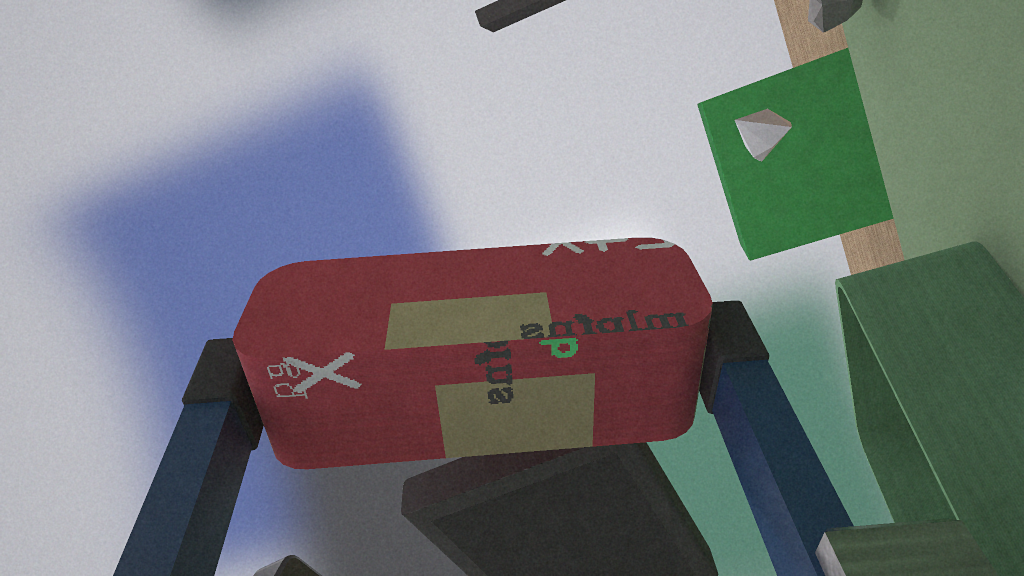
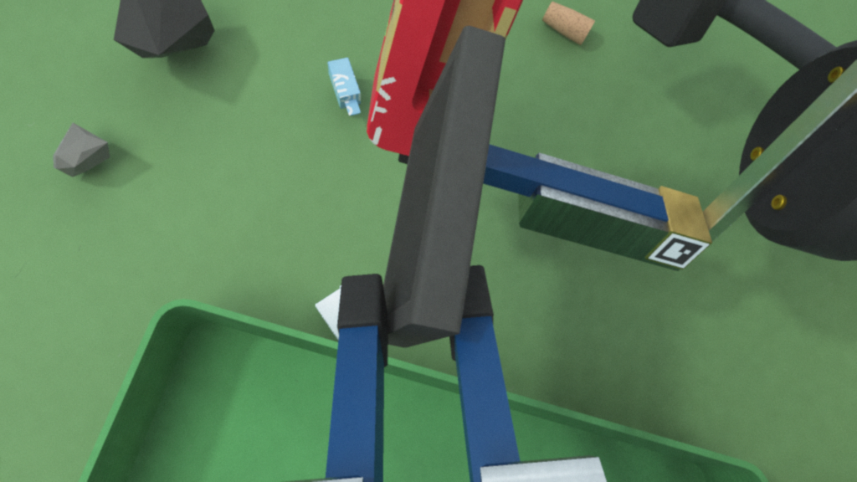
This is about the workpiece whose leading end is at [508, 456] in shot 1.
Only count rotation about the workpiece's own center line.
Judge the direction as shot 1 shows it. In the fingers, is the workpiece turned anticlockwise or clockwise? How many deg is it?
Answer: Anticlockwise, 15°
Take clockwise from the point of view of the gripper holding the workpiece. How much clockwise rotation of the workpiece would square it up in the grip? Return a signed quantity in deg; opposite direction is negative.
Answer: -15
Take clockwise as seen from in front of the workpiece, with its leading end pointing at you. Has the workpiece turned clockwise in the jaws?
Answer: No
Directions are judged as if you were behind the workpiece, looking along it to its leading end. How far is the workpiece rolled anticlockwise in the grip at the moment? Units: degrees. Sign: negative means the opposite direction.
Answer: -15
